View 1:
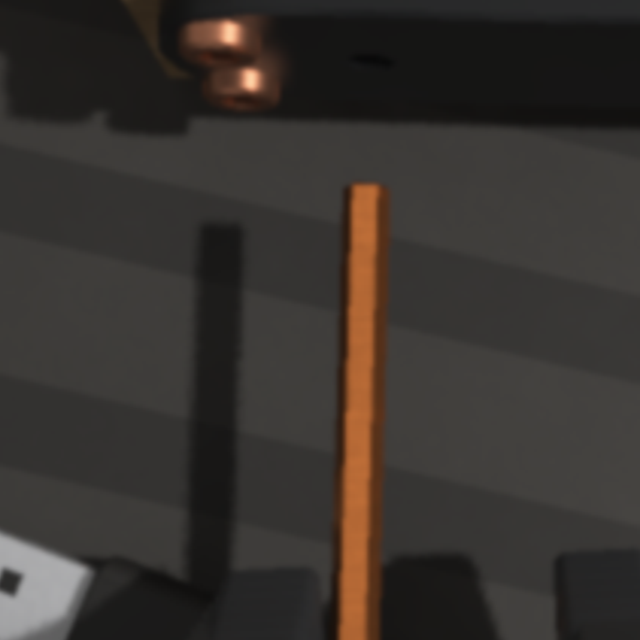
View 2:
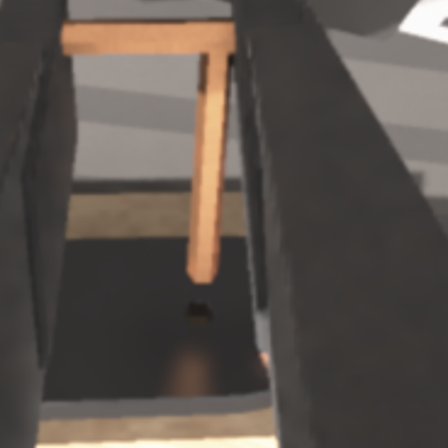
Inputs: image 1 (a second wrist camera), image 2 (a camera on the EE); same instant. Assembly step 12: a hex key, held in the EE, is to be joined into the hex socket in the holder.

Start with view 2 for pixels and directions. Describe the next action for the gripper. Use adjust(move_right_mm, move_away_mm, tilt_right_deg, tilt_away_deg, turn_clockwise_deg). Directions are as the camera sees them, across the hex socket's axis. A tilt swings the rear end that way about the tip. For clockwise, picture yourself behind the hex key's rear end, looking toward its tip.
adjust(0.0, 0.0, 0, 0, 0)
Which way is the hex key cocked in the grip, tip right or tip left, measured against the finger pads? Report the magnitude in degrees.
left, 4 degrees
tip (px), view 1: (366, 186)
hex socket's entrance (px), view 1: (370, 61)
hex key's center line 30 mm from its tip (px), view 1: (355, 589)
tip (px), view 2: (202, 272)
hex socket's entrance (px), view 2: (199, 313)
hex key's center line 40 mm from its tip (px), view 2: (216, 62)
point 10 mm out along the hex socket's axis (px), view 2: (202, 270)
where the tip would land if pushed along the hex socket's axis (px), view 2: (199, 313)
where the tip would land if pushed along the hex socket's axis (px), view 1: (370, 61)
